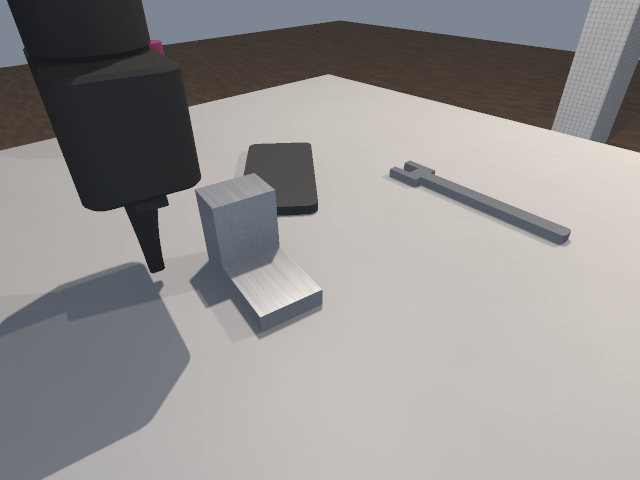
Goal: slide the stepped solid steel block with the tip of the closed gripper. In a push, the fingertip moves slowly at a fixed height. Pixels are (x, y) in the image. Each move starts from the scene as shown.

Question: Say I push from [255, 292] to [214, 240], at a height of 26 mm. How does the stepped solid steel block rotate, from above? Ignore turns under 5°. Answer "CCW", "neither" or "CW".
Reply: CW

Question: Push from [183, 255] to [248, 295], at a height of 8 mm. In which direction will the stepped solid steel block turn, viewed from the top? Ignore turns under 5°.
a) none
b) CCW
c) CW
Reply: b

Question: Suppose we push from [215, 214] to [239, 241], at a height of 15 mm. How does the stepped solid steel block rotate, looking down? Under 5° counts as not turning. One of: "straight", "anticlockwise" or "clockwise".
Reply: straight
